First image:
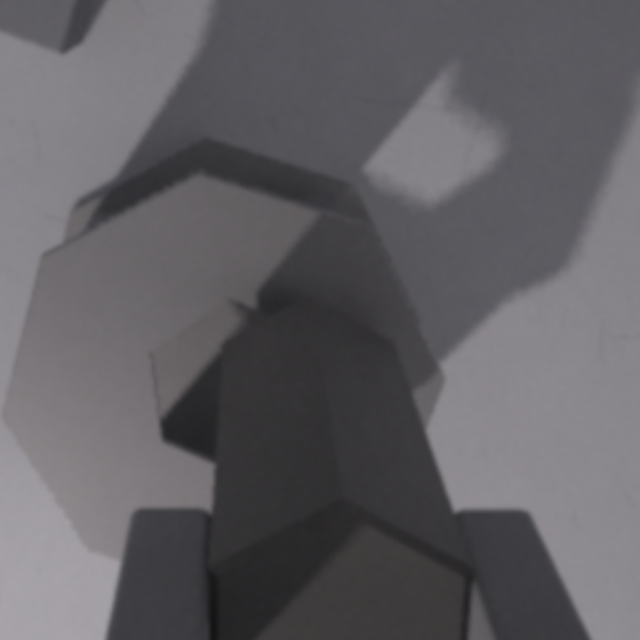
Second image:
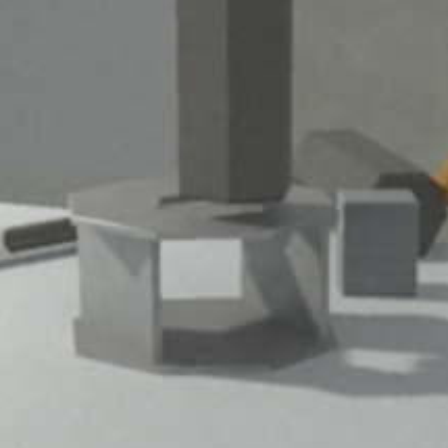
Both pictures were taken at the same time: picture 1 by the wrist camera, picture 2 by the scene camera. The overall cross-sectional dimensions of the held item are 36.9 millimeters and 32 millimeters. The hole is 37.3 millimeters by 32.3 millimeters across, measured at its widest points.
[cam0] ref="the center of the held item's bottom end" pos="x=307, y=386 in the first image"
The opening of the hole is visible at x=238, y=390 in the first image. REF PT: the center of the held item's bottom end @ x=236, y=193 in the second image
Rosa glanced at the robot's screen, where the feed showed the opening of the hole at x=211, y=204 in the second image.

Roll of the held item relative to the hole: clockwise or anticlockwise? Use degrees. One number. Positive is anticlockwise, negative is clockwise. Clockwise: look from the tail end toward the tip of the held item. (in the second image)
-5

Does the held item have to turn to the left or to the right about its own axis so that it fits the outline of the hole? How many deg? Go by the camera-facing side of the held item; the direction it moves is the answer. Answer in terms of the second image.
5° right

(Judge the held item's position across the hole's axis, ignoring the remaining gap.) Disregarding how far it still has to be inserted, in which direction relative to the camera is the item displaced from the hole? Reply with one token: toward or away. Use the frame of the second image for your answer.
toward

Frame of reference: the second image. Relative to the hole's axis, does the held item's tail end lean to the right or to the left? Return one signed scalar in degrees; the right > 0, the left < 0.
0

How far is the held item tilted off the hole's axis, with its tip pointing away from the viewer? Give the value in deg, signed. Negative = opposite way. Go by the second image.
0

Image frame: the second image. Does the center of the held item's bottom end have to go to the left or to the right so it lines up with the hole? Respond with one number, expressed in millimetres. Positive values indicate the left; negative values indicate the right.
+8

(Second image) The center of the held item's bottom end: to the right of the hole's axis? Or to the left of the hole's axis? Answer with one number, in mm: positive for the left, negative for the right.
-8
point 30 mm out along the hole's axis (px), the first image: x=236, y=447
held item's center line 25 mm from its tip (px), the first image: x=313, y=434
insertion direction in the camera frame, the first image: [0.00, -0.40, 0.92]
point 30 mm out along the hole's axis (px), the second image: x=210, y=107
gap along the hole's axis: 6 mm
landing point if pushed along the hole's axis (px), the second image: x=236, y=211
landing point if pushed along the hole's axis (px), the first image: x=306, y=377
